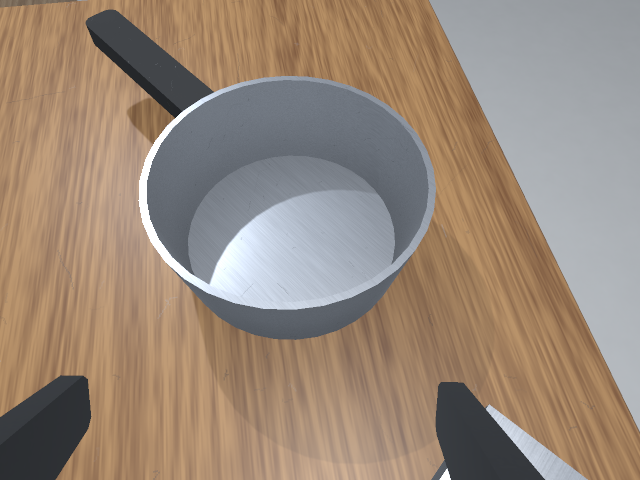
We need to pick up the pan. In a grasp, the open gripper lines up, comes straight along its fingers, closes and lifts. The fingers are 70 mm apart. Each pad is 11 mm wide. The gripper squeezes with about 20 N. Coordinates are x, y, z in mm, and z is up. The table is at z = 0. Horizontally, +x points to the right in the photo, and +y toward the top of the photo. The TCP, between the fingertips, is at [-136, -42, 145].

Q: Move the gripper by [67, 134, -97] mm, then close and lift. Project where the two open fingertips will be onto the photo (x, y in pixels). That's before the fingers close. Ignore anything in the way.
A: [356, 181] and [492, 184]

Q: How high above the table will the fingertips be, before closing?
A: 48 mm

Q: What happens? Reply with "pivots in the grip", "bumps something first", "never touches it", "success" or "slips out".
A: pivots in the grip

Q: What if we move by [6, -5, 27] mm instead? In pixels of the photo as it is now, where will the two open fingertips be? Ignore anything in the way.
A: [56, 387] and [522, 395]

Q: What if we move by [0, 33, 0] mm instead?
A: [123, 256] and [419, 261]

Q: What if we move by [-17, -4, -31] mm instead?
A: [63, 447] and [343, 451]

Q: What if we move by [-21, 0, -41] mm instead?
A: [70, 437] and [328, 441]

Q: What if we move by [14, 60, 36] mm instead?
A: [165, 52] and [507, 60]
